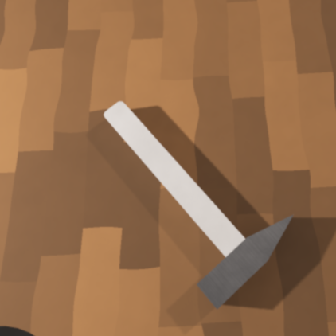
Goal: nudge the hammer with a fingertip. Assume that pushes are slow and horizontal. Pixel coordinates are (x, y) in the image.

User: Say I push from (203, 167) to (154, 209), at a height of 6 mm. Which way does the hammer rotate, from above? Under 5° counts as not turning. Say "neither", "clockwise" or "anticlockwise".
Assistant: anticlockwise
